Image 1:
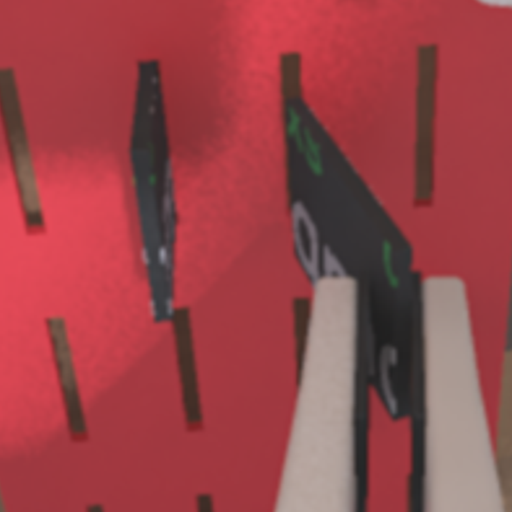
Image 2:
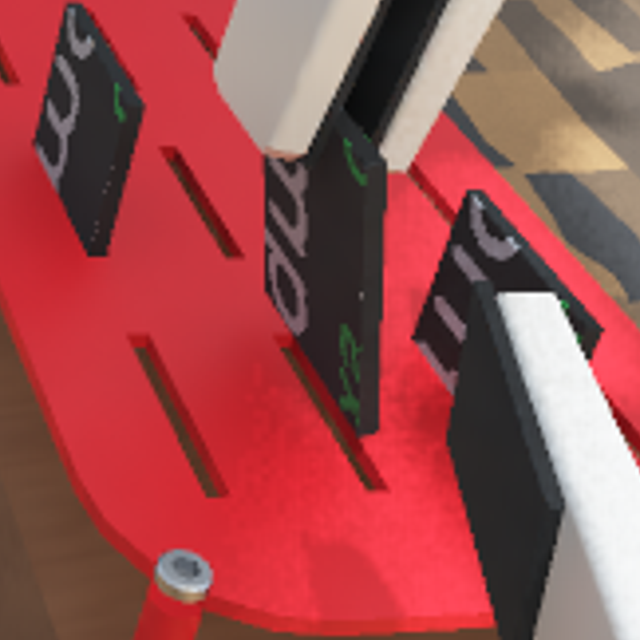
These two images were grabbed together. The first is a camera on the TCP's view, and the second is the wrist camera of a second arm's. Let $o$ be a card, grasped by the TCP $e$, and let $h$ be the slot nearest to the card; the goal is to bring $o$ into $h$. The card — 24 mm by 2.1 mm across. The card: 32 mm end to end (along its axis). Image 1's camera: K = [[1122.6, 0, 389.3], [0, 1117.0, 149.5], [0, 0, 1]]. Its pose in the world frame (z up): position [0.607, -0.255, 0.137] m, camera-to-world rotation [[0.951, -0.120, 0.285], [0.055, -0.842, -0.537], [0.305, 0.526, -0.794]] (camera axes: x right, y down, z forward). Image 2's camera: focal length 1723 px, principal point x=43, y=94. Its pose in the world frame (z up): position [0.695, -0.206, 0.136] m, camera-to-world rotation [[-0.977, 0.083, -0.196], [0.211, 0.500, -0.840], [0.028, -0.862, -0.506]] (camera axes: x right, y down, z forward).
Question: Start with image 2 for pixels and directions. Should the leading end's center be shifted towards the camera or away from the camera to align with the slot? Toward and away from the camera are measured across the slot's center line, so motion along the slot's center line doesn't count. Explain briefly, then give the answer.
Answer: Image 2: leading end at x=318, y=359, slot at x=328, y=408
Image 1: leading end at x=297, y=178, slot at x=294, y=138
Let g be the gap along the axis, d the offset away from image 2's camera, and s the offset to the right in image 2
s ≈ -2.5 mm
In image 2 it looks 4.3 mm out along the axis: 0.83 g + 0.56 d = 4.3
In image 1 it looks -0.1 mm across the axis (right is positive): -0.61 d - 0.79 s = -0.1
Solving: g = 2.9 mm, d = 3.4 mm
Answer: towards

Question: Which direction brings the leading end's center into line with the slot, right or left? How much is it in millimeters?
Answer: right, 2.5 mm

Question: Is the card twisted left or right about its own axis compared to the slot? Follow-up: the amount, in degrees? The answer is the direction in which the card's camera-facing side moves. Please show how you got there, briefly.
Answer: Across its leading end, its midline runs from x=308, y=362 to x=328, y=357
Matched to the slot, that would run from x=308, y=362 to x=328, y=357
So it's rolled about 0°
Answer: 0 degrees

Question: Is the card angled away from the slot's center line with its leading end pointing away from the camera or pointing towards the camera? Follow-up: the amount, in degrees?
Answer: away, 10 degrees

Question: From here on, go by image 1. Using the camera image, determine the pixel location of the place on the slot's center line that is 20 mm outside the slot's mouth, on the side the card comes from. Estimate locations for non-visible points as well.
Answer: x=304, y=234

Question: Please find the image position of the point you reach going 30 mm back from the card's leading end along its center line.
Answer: x=395, y=328

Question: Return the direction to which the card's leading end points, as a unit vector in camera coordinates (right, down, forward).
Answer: [-0.41, -0.51, 0.76]

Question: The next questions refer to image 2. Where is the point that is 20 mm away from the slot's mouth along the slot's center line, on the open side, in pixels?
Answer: x=385, y=244

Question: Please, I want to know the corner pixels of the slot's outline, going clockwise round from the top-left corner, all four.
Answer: x=271, y=334, x=293, y=334, x=391, y=491, x=367, y=492

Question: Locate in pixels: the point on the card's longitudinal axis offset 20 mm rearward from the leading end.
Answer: x=320, y=200

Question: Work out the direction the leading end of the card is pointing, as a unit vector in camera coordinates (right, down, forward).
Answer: [0.08, 0.85, 0.53]

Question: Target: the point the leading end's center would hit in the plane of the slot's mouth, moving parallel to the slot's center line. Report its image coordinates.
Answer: x=310, y=381

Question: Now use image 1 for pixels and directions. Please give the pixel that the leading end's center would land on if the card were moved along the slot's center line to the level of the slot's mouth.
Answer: x=295, y=166

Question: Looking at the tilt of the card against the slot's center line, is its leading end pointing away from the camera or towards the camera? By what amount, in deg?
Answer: towards, 1 degree

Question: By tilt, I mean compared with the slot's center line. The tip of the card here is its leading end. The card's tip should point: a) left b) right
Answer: b

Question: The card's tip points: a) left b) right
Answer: a
